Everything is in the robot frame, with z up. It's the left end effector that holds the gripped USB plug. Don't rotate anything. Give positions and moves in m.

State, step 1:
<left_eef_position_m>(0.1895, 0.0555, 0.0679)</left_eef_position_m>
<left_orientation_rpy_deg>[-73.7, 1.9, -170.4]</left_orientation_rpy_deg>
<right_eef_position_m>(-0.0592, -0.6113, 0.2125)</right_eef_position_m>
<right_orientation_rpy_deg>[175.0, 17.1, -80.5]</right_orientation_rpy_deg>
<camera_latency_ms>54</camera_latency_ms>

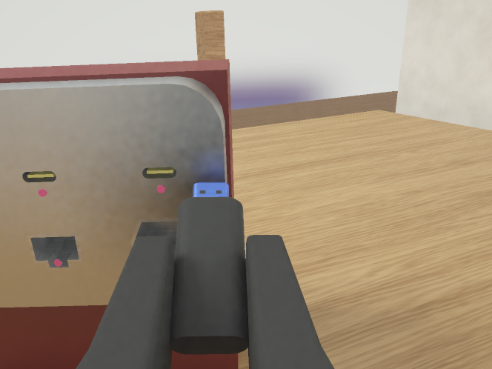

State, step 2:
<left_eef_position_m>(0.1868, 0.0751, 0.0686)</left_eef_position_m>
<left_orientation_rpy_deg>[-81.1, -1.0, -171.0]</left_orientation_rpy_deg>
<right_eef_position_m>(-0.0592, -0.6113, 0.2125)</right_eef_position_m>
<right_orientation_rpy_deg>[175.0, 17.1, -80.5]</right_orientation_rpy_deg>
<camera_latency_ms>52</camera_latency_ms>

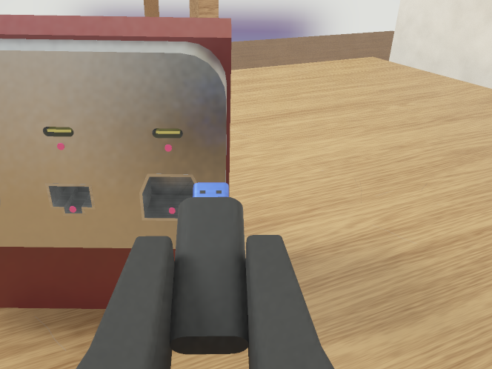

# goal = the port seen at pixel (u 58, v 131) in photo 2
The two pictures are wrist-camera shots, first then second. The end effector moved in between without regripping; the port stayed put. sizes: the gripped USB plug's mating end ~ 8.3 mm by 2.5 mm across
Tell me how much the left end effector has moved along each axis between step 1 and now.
(-0.0027, 0.0196, 0.0007)
